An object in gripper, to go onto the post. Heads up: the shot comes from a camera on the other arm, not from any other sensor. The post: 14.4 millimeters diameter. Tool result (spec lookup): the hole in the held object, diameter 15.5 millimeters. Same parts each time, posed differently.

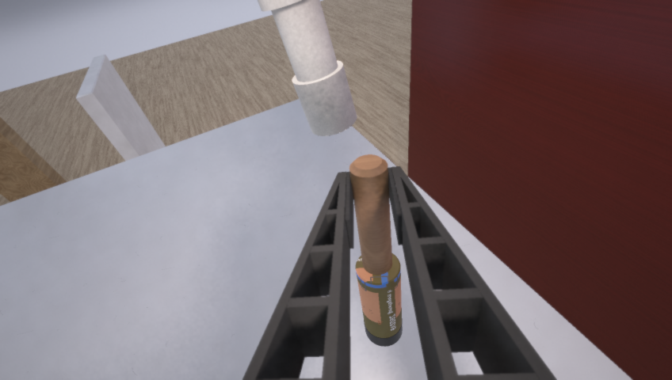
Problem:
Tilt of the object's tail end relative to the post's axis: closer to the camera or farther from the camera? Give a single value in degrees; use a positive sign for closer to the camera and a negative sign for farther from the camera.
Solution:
3
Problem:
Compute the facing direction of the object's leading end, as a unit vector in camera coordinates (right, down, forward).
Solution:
[0.28, 0.72, 0.63]

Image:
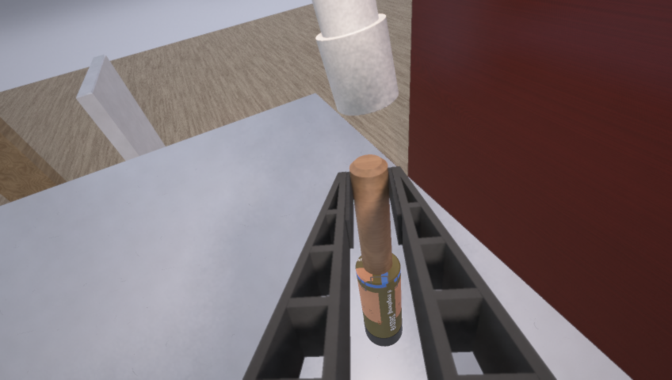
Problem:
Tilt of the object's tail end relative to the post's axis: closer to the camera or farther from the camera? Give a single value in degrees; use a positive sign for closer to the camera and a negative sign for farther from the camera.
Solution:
2
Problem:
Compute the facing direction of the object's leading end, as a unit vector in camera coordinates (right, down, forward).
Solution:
[0.28, 0.75, 0.60]

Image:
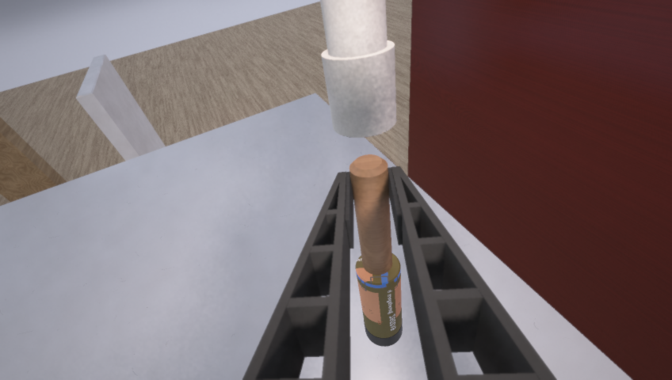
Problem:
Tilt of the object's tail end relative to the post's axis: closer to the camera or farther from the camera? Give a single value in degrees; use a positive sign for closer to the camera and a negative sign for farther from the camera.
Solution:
0
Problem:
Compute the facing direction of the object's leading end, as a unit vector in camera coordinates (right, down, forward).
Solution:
[0.14, 0.79, 0.60]

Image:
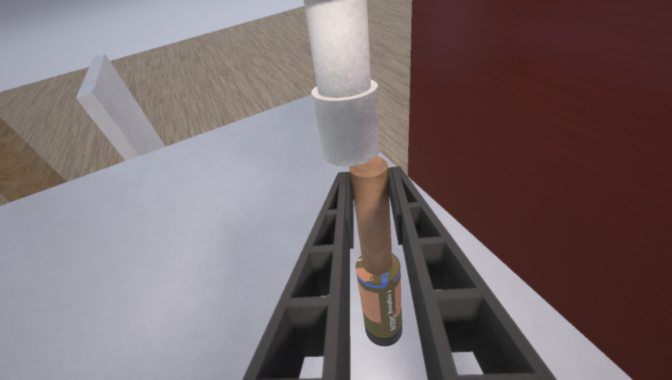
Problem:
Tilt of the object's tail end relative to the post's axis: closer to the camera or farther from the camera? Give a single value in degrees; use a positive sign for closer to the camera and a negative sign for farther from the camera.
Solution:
-1
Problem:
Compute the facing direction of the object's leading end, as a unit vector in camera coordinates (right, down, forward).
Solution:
[0.12, 0.80, 0.59]

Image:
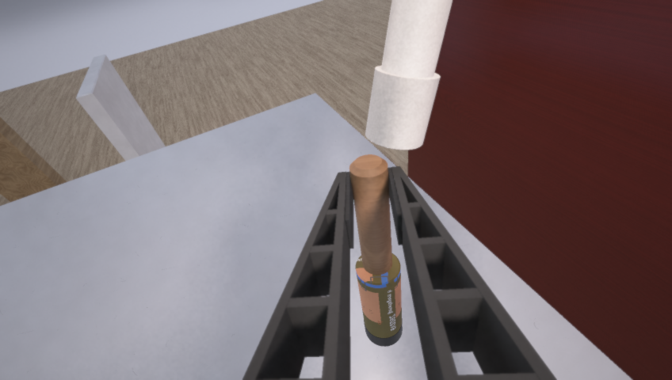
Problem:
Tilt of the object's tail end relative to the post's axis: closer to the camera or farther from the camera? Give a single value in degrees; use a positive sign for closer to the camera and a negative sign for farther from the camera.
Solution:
-6
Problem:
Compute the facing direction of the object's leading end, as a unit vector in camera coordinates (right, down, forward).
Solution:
[-0.09, 0.84, 0.53]

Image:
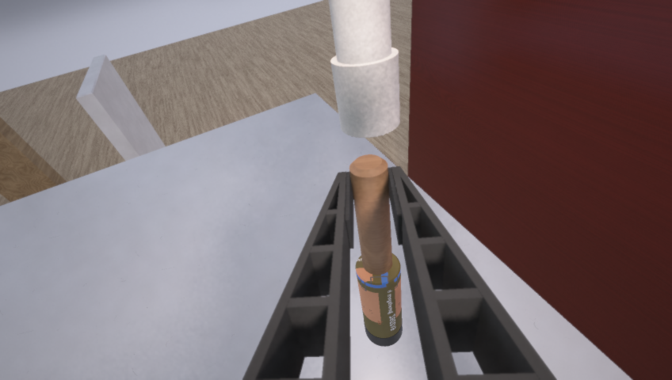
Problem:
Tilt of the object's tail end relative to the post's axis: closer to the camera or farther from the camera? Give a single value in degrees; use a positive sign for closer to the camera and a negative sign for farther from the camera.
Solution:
0
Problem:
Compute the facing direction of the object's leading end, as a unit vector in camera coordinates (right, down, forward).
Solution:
[0.15, 0.79, 0.60]

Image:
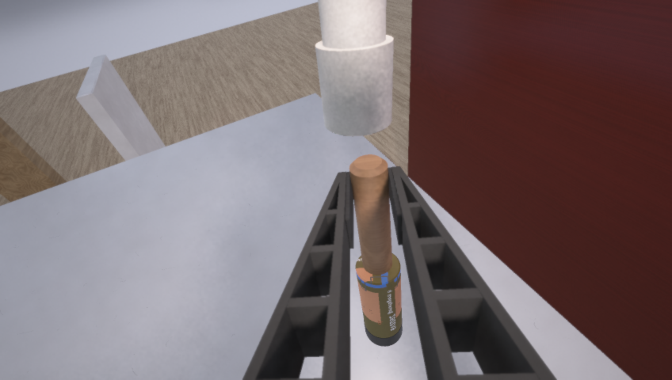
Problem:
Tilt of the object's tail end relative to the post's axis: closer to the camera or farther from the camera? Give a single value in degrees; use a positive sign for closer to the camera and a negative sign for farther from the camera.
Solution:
-1
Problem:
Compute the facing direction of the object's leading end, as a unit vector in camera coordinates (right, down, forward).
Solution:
[0.09, 0.80, 0.60]

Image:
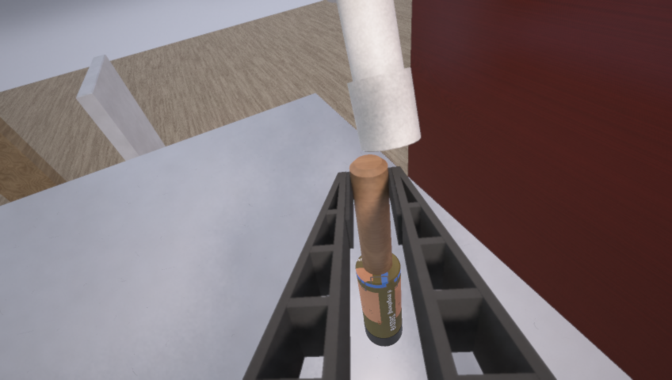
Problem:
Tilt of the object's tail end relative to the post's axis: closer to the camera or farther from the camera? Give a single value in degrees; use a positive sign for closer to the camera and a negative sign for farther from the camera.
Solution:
-18
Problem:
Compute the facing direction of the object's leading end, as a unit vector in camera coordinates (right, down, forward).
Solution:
[0.23, 0.92, 0.30]
